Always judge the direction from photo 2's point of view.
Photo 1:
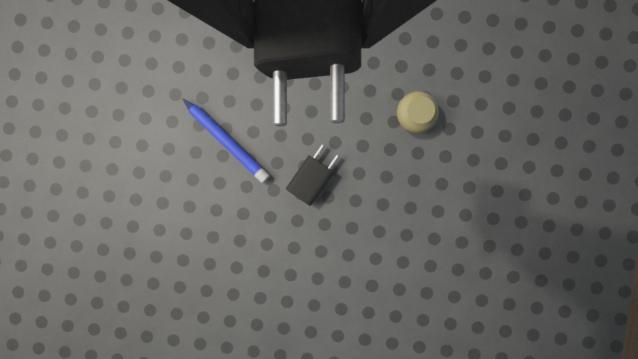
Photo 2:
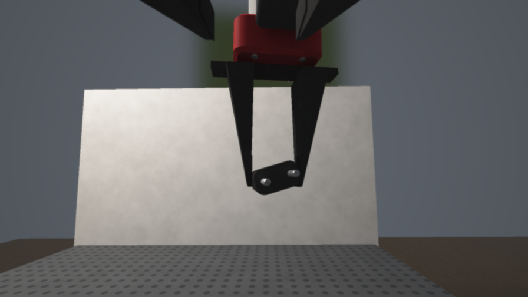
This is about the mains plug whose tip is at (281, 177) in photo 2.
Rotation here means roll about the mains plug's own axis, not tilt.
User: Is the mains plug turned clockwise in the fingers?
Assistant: no
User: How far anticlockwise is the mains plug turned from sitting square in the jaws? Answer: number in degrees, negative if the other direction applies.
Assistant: 17
